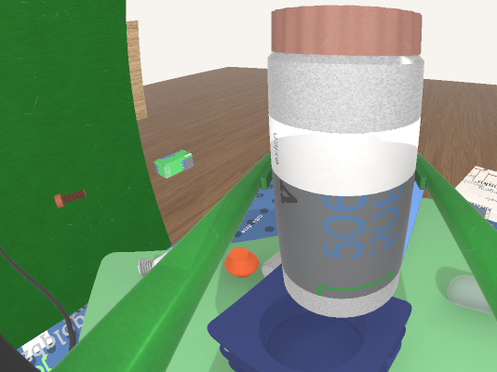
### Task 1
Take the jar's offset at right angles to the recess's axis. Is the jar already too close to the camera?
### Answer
No

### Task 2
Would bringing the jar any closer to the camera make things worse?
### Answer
No

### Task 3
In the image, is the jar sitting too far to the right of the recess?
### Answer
Yes

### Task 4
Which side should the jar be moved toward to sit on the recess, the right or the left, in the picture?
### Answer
left

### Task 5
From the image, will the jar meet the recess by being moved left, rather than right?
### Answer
Yes

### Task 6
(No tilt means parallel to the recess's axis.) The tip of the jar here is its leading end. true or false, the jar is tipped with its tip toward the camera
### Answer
true

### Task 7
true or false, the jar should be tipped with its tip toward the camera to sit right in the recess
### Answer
false
